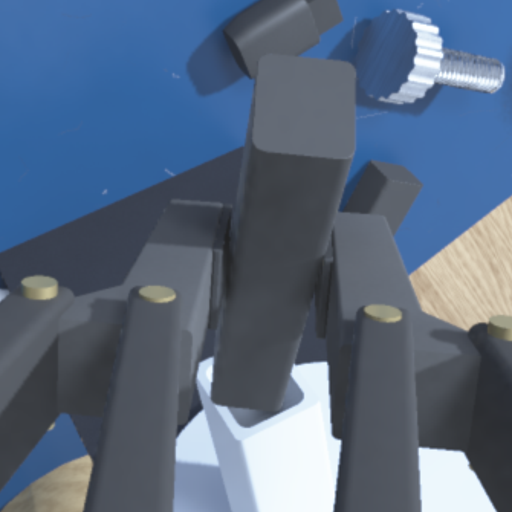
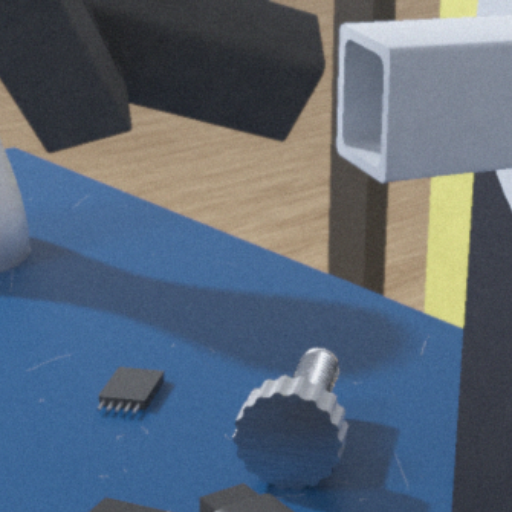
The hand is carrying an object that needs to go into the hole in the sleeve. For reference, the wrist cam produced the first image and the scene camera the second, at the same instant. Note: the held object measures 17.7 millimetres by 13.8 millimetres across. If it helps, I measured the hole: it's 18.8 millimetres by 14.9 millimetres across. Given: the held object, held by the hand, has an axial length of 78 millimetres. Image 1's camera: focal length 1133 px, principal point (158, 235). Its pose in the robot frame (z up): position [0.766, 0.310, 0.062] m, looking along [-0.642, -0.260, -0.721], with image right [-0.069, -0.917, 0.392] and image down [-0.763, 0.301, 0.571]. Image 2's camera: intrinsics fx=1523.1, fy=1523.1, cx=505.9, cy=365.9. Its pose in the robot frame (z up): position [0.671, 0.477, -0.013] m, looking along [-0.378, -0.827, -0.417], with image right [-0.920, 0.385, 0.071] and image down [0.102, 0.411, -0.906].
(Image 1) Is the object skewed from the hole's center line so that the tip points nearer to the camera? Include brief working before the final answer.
Tip at (248, 367)
50 mm back along its center line: (280, 220)
If it were straight, that would be at (205, 173)
The difference has a component of 50.1 px nearer to the camera
At about 4.12 px/mm, that's 50.1 / 4.12 = 12.2 mm
Its rear end leans asin(12.2 / 50) = 14° that way, so its tip points further from the camera
So: no
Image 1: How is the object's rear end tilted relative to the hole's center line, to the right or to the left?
right
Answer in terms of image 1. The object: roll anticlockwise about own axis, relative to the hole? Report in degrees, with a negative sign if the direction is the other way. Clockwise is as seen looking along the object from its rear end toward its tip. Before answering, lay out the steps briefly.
Across its tip, its midline runs from (212, 363) to (283, 371)
Matched to the hole, that would run from (216, 380) to (279, 354)
So it's rolled about 30° clockwise
So: -30
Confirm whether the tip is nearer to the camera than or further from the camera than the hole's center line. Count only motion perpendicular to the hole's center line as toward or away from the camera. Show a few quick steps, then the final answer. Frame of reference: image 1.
Image 1: tip at (248, 367), hole at (254, 384)
Image 2: tip at (299, 78), hole at (362, 102)
Let g be the gap along the axis, d the offset away from image 1's camera, and s the offset to the right in image 1
s ≈ -0.5 mm
In image 1 it looks 3.3 mm out along the axis: 0.63 g + 0.77 d = 3.3
In image 2 it looks 9.6 mm out along the axis: 0.91 g + 0.24 d + 0.35 s = 9.6
Solving: g = 12.3 mm, d = -5.7 mm
So: nearer
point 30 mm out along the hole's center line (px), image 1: (232, 283)
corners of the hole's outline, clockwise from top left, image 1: (202, 369), (265, 339), (308, 399), (242, 431)
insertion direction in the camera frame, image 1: [0.19, 0.71, 0.67]
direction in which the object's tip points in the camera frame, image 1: [-0.03, 0.56, 0.83]
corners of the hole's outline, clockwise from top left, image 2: (344, 36), (384, 57), (380, 170), (341, 145)
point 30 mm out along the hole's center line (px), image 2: (188, 116)
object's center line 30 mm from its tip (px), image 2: (114, 28)
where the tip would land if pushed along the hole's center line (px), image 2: (369, 74)
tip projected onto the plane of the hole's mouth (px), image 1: (257, 406)
